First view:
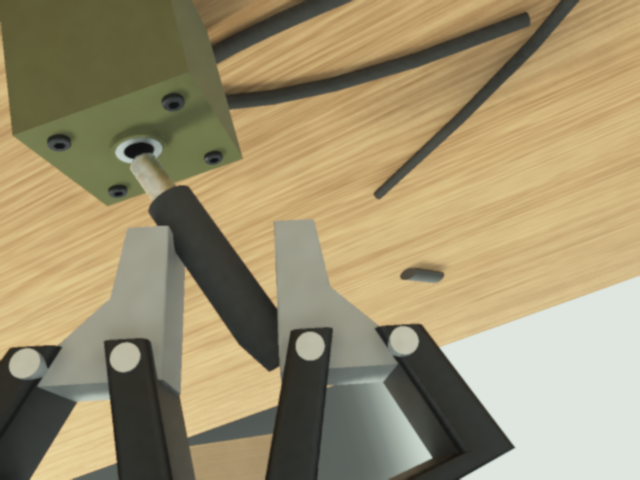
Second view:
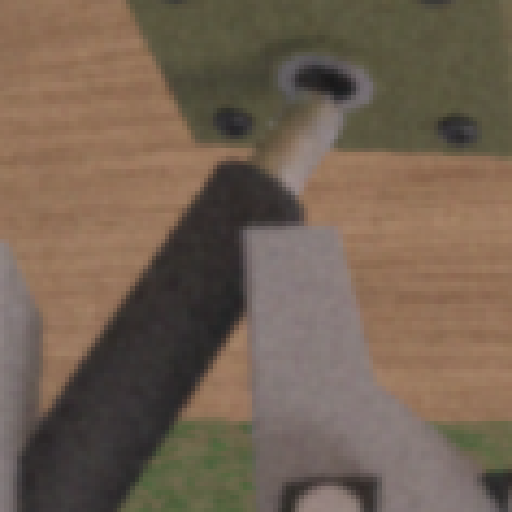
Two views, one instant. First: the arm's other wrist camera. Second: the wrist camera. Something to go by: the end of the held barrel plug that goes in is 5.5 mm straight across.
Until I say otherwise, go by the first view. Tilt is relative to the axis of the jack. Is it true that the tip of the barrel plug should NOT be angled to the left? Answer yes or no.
yes
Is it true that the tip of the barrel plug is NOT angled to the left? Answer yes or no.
no
